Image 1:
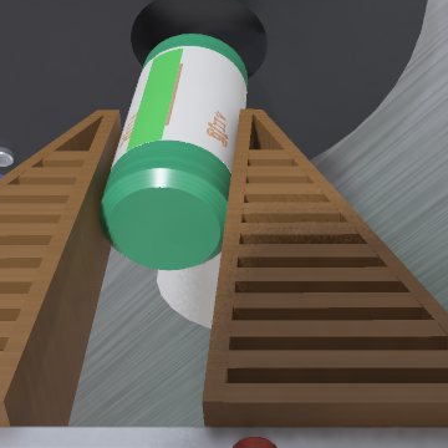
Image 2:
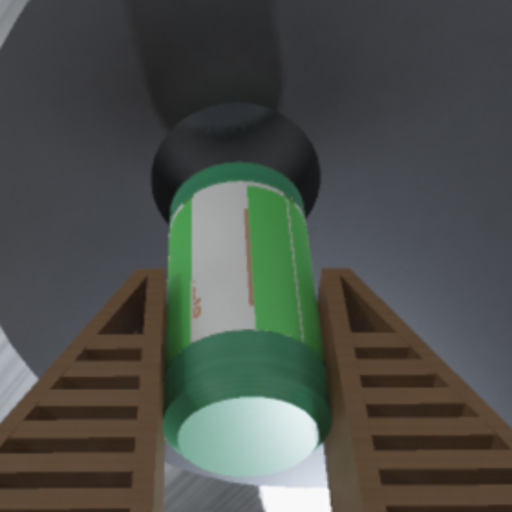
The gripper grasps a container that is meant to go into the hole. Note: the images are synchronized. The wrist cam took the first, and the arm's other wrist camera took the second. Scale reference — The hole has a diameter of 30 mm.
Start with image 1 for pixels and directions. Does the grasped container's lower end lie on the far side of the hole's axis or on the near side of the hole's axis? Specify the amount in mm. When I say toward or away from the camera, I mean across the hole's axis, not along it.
0.2 mm to the far side
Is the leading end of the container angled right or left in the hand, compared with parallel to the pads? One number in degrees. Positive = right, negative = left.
0
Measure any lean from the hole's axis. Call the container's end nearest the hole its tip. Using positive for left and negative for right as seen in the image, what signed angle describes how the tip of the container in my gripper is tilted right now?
-2°
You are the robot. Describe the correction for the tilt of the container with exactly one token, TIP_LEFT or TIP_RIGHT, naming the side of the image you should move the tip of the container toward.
TIP_LEFT
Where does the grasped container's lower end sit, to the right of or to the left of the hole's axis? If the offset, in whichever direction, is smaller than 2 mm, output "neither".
neither
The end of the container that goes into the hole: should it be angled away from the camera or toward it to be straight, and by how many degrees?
Toward the camera, 11°
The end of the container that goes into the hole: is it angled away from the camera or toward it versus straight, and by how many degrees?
Away from the camera, 11°
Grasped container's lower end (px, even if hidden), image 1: [196, 73]
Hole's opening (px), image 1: [199, 43]
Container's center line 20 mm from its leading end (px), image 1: [184, 132]
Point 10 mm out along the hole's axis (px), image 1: [195, 75]
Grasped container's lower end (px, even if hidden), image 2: [236, 206]
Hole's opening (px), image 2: [235, 182]
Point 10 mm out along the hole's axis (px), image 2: [237, 210]
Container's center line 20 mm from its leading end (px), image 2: [240, 294]
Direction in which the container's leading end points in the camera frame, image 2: [-0.02, -0.69, 0.72]
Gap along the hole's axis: 9.1 mm
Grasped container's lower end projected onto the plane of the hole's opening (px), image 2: [235, 180]
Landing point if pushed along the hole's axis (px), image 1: [199, 44]
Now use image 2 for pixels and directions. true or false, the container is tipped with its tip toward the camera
true
